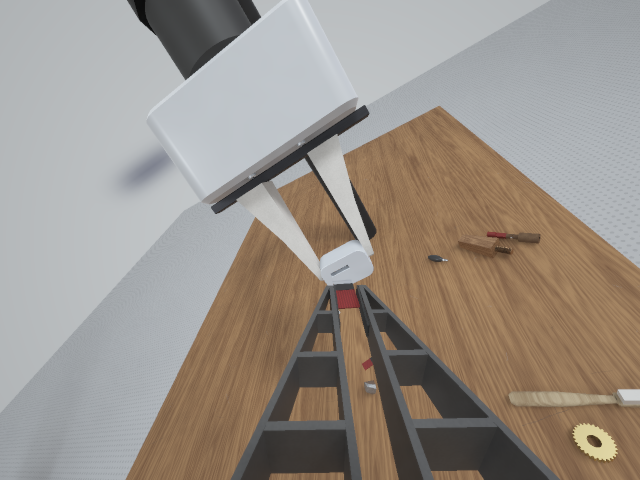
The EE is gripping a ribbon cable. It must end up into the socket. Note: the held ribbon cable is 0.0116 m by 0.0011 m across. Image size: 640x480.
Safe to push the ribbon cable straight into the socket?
No. Swing the ribbon cable's tail end 3.0° to the left, pivoting on its tip. Twist it 29.0° anticlockwise, as seen from its tail end. Then guide it straight in.

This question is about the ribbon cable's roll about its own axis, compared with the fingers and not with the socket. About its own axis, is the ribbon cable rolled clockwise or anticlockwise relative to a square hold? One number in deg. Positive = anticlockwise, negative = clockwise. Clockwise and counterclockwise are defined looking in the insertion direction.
+1.7
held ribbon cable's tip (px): (342, 280)
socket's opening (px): (339, 271)
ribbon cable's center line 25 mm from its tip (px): (349, 307)
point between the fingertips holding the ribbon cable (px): (345, 290)
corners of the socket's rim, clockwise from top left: (330, 274), (347, 265), (349, 267), (332, 276)
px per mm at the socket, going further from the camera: 1.3
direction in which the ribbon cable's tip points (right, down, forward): [-0.05, -0.43, 0.90]
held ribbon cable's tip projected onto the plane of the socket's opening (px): (340, 271)
